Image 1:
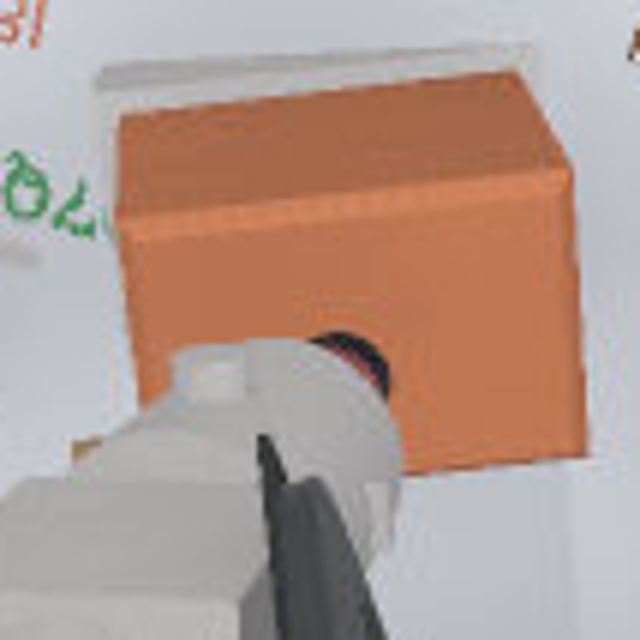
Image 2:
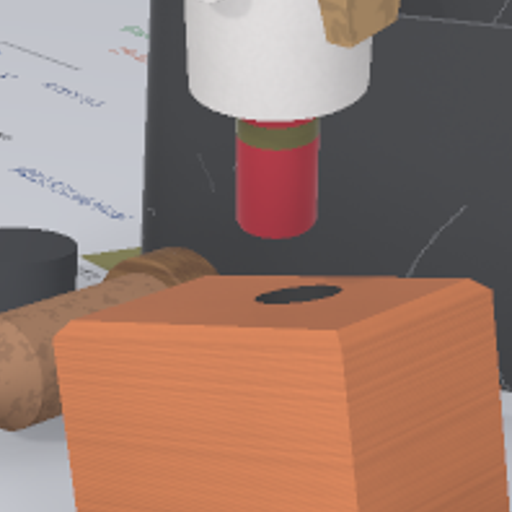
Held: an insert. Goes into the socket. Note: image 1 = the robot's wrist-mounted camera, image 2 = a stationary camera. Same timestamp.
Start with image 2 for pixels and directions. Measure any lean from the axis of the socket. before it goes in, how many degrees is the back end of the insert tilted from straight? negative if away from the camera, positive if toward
+21.0°
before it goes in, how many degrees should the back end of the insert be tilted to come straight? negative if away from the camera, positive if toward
-21.0°
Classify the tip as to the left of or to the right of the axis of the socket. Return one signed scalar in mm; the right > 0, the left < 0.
-1.7
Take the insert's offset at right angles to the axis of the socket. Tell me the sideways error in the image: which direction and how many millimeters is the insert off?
Left, 1.7 mm
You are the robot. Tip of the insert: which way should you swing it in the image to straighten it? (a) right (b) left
a
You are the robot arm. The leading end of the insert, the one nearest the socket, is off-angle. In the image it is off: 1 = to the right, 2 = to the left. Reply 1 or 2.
2
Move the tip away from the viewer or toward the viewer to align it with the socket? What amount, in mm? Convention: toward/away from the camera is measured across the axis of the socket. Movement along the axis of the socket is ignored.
away, 3.7 mm
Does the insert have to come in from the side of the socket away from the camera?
No
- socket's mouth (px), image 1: [336, 383]
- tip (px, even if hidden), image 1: [333, 397]
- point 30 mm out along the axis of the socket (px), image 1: [369, 550]
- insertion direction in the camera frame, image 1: [-0.01, -0.29, 0.96]
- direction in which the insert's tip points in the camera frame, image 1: [0.31, -0.10, 0.94]
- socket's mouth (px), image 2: [298, 294]
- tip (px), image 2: [276, 219]
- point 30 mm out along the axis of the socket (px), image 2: [272, 53]
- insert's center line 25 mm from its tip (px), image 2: [278, 28]
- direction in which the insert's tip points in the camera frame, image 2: [0.07, 0.81, 0.58]
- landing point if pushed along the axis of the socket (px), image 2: [285, 301]
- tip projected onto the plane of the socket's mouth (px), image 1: [323, 348]
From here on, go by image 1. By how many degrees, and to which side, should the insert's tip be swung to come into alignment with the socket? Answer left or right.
16.3 degrees, left
